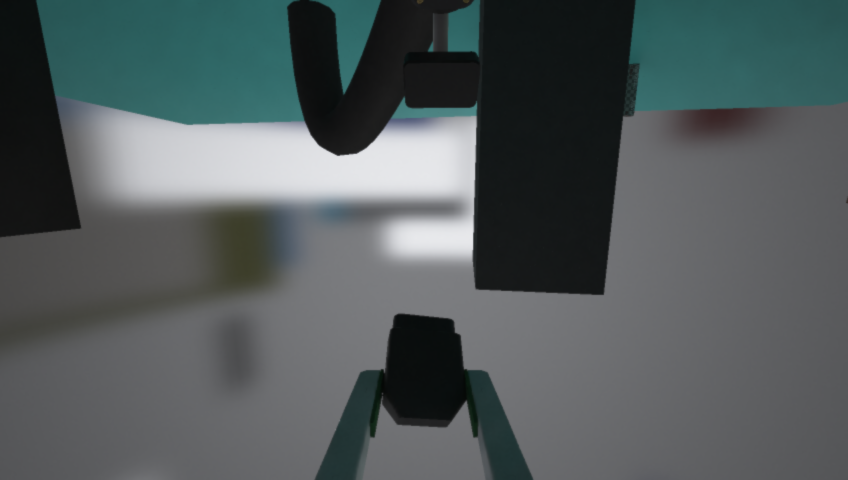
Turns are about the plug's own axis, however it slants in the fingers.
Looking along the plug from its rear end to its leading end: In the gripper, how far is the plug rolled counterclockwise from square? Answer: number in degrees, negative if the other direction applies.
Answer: -11
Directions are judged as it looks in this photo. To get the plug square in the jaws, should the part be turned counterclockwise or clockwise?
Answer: Counterclockwise
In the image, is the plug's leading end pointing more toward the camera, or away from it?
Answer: Away
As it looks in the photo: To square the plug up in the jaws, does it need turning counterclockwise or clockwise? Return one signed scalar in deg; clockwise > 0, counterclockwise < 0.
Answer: -11
